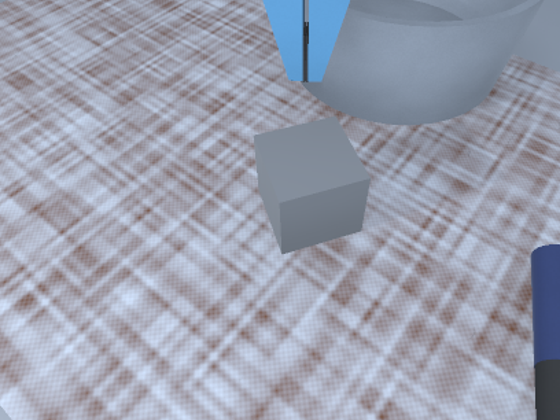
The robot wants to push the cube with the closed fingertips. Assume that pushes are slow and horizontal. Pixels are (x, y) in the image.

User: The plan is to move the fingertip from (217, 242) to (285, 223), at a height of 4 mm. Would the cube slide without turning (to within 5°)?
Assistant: No.

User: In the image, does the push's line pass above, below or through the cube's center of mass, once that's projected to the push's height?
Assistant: Below it

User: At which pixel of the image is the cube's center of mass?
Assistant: (308, 184)

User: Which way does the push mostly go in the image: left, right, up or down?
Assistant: right
